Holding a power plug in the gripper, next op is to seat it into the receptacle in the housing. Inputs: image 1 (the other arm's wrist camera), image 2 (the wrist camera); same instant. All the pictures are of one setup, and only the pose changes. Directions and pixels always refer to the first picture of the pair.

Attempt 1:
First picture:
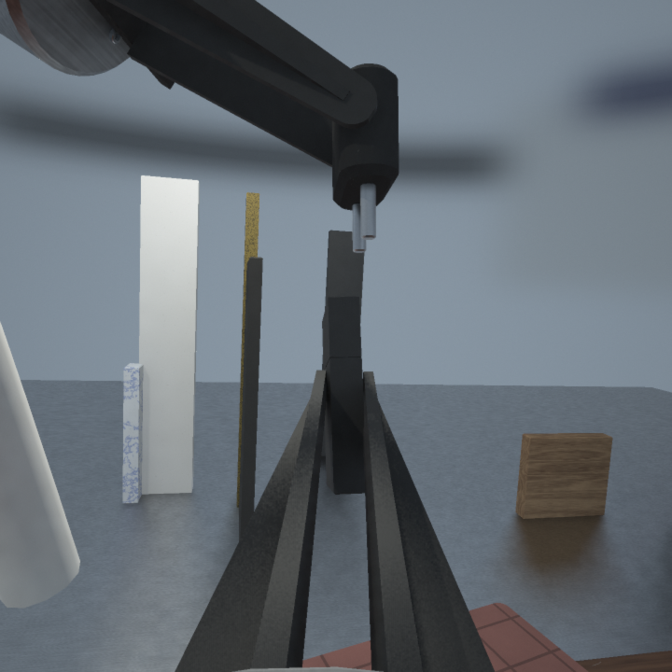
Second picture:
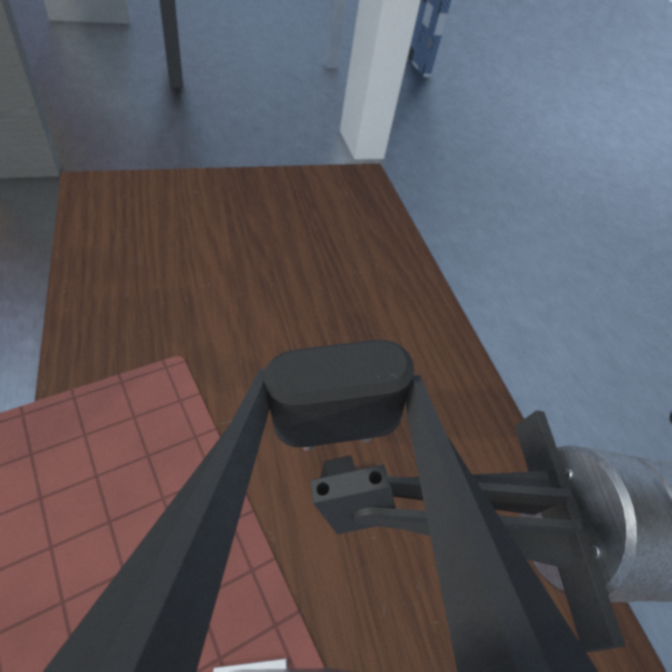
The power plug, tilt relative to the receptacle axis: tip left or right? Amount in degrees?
1.9° left

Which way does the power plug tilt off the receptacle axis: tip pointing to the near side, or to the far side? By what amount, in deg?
10.7° to the far side

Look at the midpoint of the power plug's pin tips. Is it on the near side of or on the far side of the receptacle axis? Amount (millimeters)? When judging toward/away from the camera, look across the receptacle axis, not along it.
0.7 mm to the far side

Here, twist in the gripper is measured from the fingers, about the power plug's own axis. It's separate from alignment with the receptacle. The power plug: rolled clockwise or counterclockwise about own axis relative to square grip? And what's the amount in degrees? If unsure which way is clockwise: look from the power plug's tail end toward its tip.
11.0° counterclockwise
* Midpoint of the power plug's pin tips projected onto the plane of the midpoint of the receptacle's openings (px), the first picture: (366, 308)

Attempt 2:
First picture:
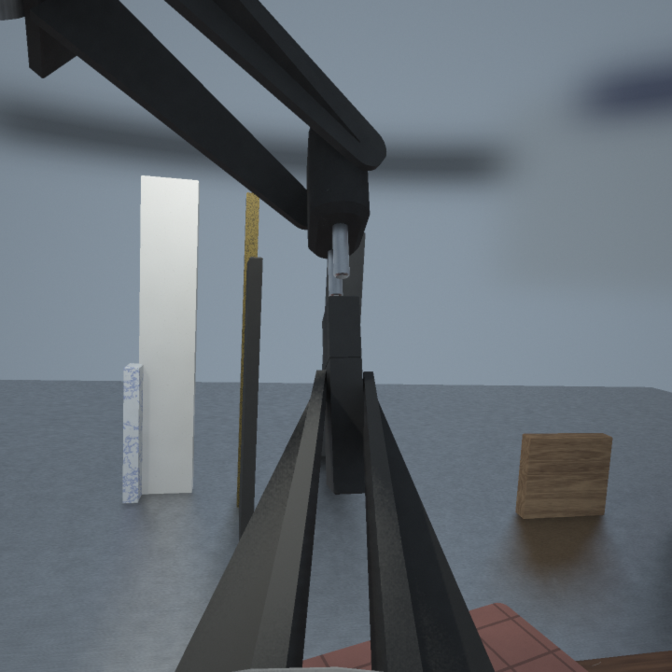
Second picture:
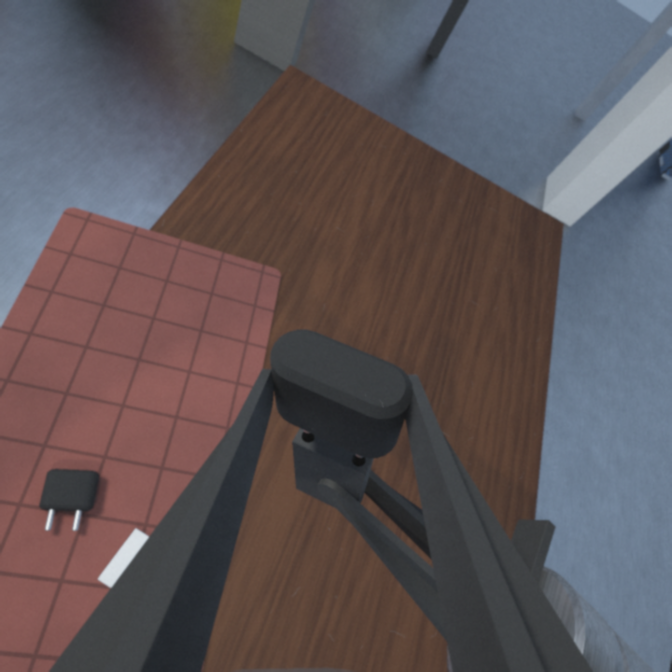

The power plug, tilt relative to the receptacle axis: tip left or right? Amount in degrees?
0.0°

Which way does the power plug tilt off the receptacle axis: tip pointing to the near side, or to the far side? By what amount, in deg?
0.0°

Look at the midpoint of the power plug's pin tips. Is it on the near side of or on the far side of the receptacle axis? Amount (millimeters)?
0.0 mm

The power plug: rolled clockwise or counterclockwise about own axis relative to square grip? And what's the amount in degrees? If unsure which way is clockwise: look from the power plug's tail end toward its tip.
23.2° clockwise
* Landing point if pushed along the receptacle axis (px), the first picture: (339, 309)

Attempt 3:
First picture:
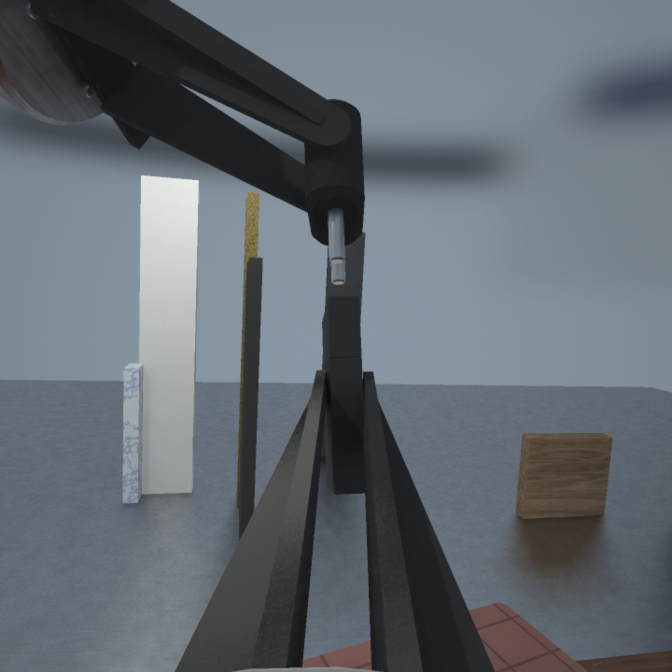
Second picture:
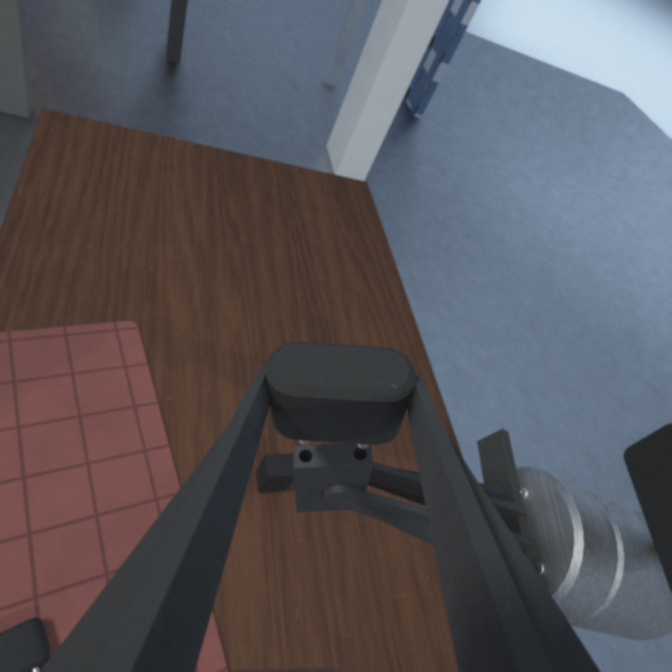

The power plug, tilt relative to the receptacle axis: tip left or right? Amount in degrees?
0.0°

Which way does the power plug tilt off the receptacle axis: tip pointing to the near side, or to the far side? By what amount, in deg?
0.0°

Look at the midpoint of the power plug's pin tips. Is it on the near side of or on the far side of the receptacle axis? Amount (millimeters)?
0.1 mm to the far side

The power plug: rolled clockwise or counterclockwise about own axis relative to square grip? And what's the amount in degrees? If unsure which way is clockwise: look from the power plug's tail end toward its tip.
0.6° clockwise
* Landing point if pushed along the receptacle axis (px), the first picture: (339, 309)

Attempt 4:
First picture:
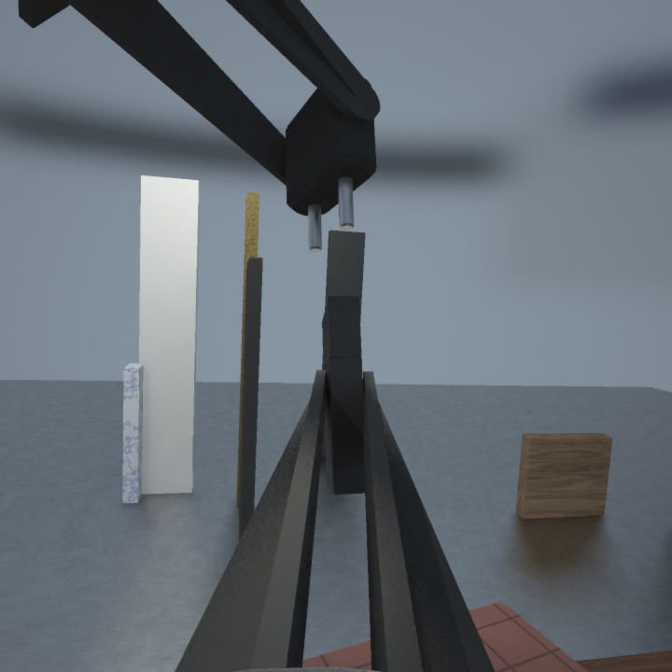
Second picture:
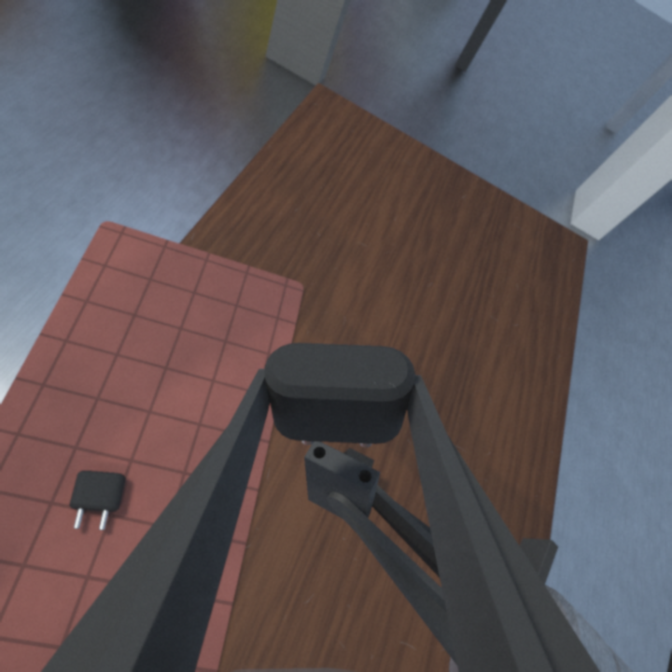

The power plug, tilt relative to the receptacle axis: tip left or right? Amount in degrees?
0.0°

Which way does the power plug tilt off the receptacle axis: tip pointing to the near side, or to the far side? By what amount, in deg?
0.0°

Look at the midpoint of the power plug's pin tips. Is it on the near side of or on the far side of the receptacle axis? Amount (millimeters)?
1.4 mm to the far side

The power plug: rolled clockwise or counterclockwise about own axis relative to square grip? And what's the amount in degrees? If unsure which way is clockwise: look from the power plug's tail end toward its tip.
0.0°
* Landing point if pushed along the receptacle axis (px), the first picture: (332, 310)
